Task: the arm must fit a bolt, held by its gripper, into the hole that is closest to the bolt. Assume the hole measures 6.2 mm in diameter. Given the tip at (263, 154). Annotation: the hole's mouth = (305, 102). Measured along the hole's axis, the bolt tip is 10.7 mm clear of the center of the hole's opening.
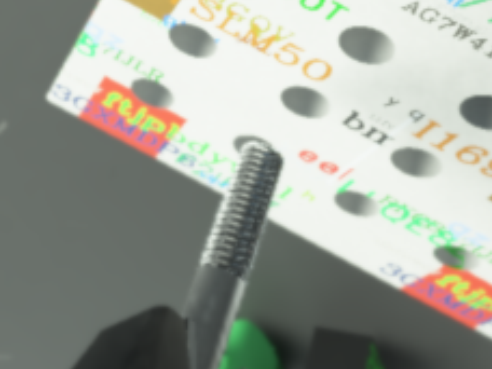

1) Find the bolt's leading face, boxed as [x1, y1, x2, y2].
[242, 140, 285, 167]
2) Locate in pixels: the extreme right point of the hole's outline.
(330, 110)
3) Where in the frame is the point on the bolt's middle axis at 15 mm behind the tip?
(218, 287)
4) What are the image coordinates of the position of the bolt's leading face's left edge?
(242, 146)
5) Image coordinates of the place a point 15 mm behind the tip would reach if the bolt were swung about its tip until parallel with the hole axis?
(222, 285)
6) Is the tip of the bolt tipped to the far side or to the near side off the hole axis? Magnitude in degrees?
3 degrees to the near side
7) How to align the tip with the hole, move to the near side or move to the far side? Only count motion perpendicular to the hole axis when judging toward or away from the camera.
far side
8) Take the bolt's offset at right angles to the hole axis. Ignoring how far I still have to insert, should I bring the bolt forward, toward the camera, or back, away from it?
I should bring it back.
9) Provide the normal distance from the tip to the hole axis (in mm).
4.6
